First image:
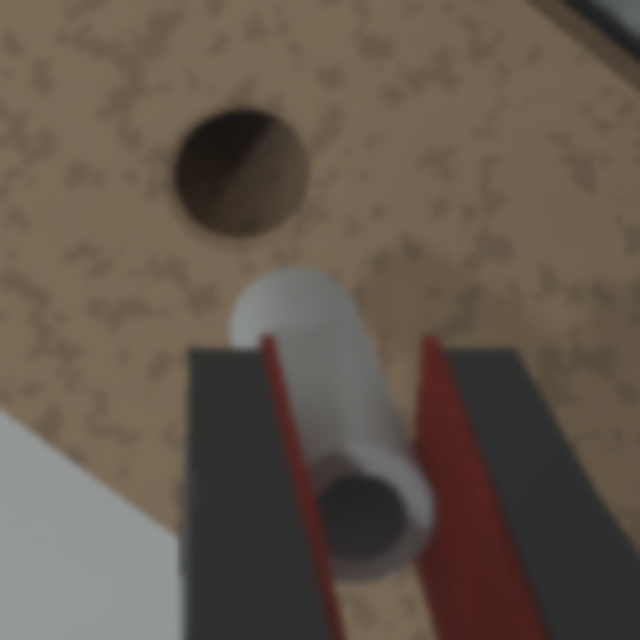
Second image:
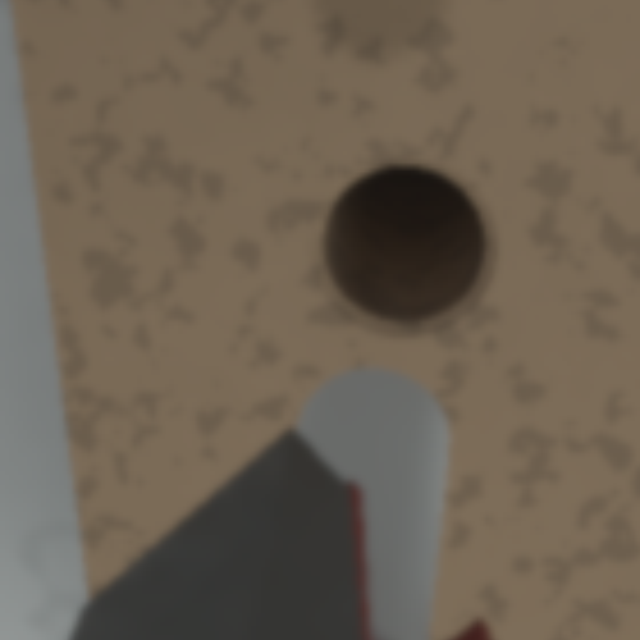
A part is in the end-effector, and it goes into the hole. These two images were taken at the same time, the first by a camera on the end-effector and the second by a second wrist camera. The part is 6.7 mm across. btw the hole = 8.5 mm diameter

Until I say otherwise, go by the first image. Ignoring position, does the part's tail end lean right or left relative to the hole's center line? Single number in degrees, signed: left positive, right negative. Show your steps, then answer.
Tip at (294, 327)
20 mm back along its center line: (347, 482)
If it were straight, that would be at (348, 482)
The difference has a component of 1.7 px left
At about 22.2 px/mm, that's 1.7 / 22.2 = 0.1 mm
Its tail end leans asin(0.1 / 20) = 0° that way
=> 0
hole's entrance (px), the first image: (243, 176)
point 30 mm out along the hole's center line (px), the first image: (304, 352)
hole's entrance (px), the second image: (403, 248)
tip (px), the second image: (372, 440)
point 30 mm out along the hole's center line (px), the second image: (361, 481)
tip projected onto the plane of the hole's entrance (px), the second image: (406, 246)
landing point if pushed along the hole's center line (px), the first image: (243, 180)
